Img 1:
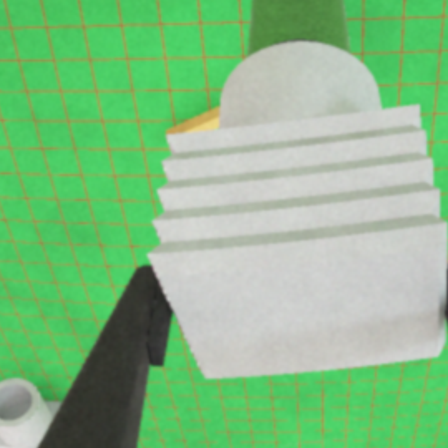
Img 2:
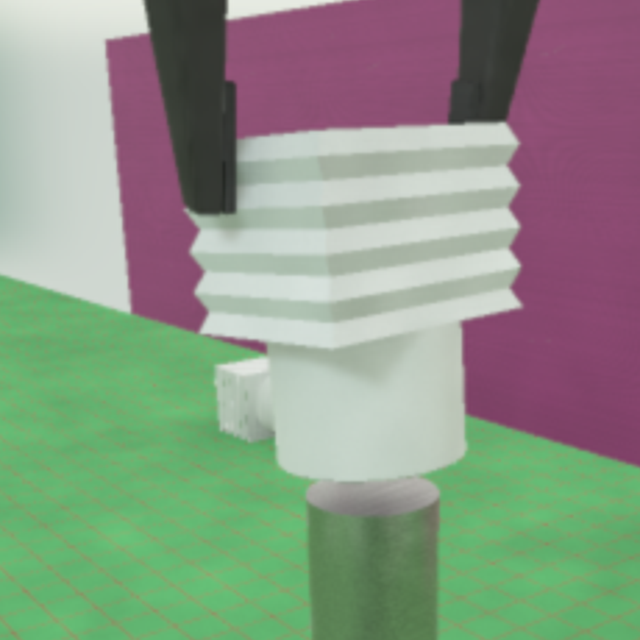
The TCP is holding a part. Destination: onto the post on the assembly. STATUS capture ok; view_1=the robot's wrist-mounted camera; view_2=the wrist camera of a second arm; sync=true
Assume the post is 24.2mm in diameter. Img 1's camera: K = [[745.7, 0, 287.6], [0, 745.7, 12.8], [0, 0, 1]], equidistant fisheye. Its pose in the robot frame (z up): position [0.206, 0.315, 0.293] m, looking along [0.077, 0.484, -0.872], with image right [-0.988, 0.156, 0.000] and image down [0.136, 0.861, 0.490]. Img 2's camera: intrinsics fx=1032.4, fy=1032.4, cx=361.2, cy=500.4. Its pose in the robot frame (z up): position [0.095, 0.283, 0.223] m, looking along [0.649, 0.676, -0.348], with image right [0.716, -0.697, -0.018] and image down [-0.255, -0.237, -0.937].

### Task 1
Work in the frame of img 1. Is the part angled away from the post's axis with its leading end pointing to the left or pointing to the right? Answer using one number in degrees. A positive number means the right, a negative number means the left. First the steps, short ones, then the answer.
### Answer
Leading end at (300, 105)
50 mm back along its center line: (309, 301)
If it were straight, that would be at (304, 290)
The difference has a component of 4.7 px to the right
At about 6.25 px/mm, that's 4.7 / 6.25 = 0.8 mm
Its back end leans asin(0.8 / 50) = 1° that way, so its leading end points to the left
=> -1
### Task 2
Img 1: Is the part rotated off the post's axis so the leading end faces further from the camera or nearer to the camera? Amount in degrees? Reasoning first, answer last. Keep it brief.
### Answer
If it were straight, the part would be seen about 36° from end-on
It's seen about 40° from end-on
Its back end leans 40 - 36 = 4° further from the camera, so its leading end points nearer to the camera
=> nearer, 4°
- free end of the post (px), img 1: (299, 86)
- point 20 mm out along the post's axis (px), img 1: (300, 144)
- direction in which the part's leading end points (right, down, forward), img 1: [-0.02, -0.54, 0.84]
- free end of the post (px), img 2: (372, 492)
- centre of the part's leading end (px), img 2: (371, 454)
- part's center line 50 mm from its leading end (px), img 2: (352, 161)
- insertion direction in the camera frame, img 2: [0.02, 0.94, 0.35]
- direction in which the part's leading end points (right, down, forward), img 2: [0.07, 0.95, 0.31]
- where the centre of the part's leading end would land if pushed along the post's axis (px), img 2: (372, 492)
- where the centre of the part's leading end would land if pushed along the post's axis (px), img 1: (299, 86)
